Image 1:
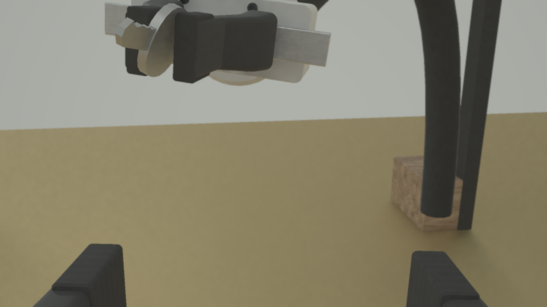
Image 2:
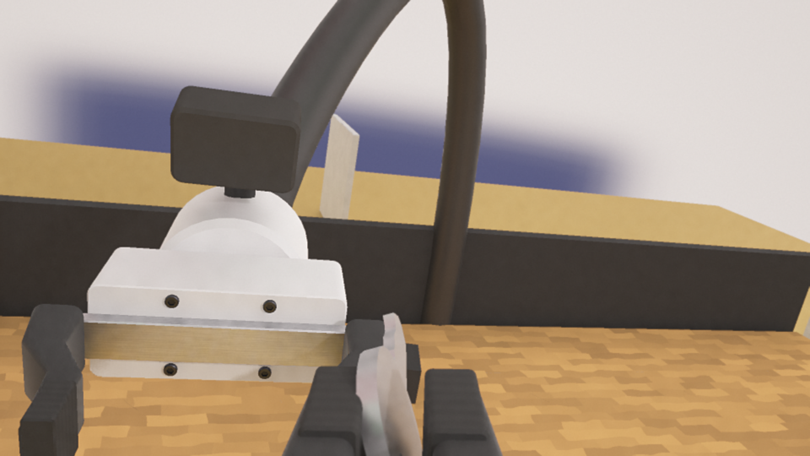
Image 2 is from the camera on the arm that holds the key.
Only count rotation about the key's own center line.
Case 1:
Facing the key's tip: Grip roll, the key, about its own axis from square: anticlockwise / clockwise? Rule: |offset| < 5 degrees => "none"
clockwise

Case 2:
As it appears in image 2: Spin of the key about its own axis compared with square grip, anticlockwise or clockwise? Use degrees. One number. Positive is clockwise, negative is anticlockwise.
-19

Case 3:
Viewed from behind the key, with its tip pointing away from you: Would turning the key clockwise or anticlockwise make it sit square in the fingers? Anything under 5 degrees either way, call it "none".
clockwise

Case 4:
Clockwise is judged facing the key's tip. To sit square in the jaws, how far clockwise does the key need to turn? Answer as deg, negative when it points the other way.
-19
